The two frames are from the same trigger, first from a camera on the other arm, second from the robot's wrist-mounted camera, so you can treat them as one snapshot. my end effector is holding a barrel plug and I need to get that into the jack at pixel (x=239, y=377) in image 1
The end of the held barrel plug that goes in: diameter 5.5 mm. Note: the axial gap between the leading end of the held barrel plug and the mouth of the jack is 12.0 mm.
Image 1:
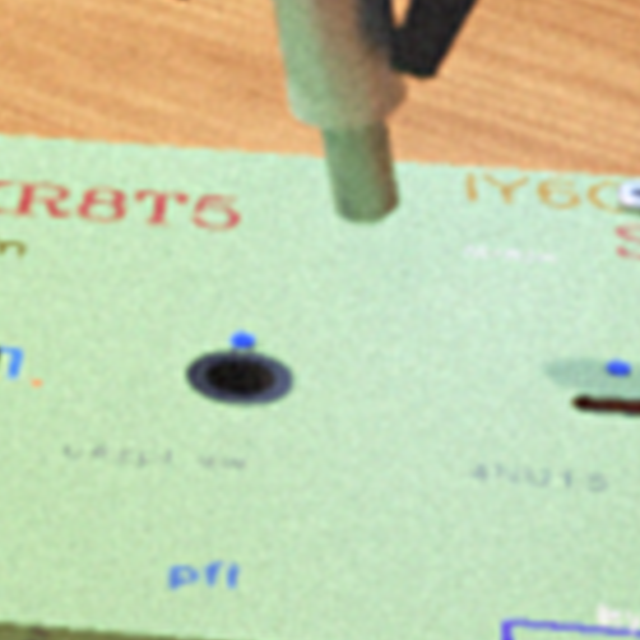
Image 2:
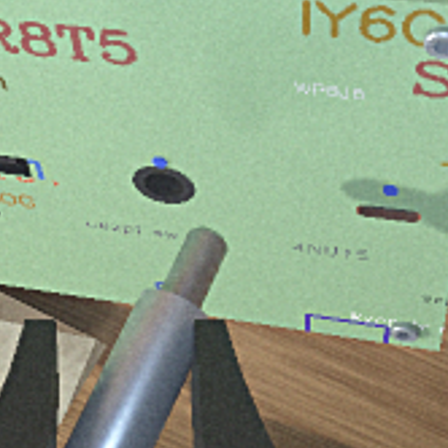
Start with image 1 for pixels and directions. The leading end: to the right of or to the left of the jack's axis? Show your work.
Leading end at [368, 212], jack at [239, 377]
Gap along the axis ≈ 12.0 mm
Pushed straight in, it lands at [357, 338]
Its miss has a component of 113.8 px to the right
Scale that way ≈ 12.18 px/mm
Offset = 113.8 / 12.18 = 9.3 mm
So: Right
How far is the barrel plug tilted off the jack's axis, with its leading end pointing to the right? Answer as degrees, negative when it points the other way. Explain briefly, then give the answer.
Leading end at [368, 212]
10 mm back along its center line: [350, 108]
If it were straight, that would be at [378, 102]
The difference has a component of 27.3 px to the left
At about 12.61 px/mm, that's 27.3 / 12.61 = 2.2 mm
Its rear end leans asin(2.2 / 10) = 13° that way, so its leading end points to the right
So: 13
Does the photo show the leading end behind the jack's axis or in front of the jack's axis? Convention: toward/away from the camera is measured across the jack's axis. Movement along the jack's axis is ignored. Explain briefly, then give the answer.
Image 1: leading end at [368, 212], jack at [239, 377]
Image 2: leading end at [210, 235], jack at [163, 185]
Let g be the gap along the axis, d the offset away from image 1's camera, and s the offset to the right in image 1
s ≈ 9.3 mm
In image 1 it looks 14.3 mm out along the axis: 0.86 g + 0.52 d - 0.01 s = 14.3
In image 2 it looks 4.7 mm out along the axis: 0.83 g - 0.54 d - 0.12 s = 4.7
Solving: g = 12.0 mm, d = 7.8 mm
So: Behind
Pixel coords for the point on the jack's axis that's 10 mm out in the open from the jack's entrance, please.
[247, 271]
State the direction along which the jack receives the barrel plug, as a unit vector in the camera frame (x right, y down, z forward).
[-0.01, 0.88, 0.47]
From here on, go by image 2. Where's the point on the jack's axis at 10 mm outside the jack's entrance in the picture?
[148, 244]
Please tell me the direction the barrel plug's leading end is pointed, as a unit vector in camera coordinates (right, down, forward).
[0.43, -0.78, 0.46]
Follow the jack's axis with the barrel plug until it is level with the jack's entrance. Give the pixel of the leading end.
[228, 160]
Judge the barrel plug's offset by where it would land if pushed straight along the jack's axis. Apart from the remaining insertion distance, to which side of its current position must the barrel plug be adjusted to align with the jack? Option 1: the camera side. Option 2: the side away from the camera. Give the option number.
2
